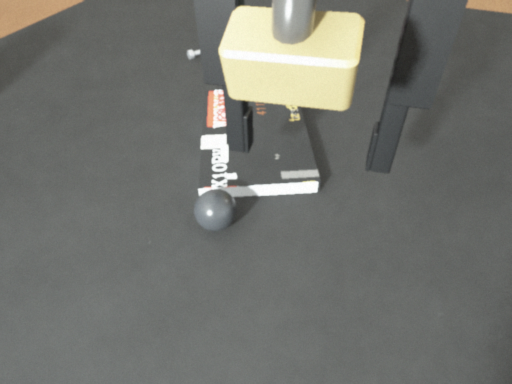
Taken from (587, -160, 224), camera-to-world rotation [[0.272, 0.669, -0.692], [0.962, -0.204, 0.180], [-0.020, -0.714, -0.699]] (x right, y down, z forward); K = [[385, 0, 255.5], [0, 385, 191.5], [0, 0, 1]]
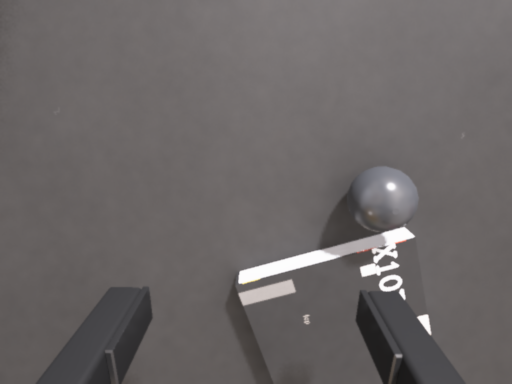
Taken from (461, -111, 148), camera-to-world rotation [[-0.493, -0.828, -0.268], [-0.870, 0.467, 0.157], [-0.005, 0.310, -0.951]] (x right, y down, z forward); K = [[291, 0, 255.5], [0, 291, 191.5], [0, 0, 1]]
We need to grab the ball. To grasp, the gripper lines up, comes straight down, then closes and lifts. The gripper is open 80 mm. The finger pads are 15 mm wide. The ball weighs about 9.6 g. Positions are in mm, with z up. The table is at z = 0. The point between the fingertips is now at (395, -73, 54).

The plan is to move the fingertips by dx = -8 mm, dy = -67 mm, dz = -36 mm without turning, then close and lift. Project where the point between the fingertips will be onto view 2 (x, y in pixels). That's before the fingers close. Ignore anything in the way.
(385, 208)

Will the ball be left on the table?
No.
